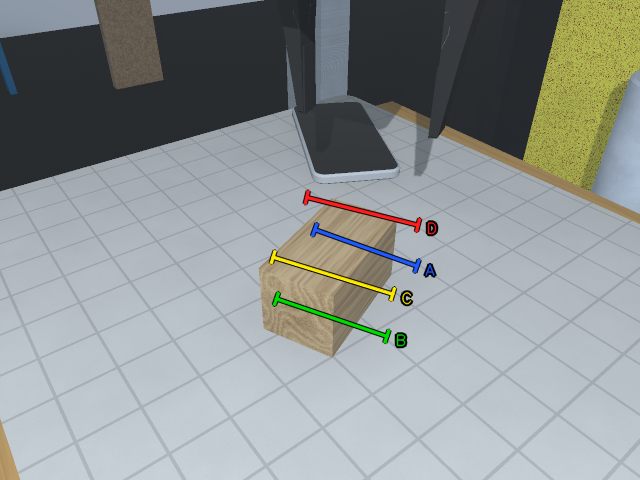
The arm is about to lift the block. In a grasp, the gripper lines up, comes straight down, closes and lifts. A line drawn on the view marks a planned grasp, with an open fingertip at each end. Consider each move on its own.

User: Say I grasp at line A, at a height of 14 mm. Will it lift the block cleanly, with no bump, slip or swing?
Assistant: Yes.

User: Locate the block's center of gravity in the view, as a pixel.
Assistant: [331, 271]

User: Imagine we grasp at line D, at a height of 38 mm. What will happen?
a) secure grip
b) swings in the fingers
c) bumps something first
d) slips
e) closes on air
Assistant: a
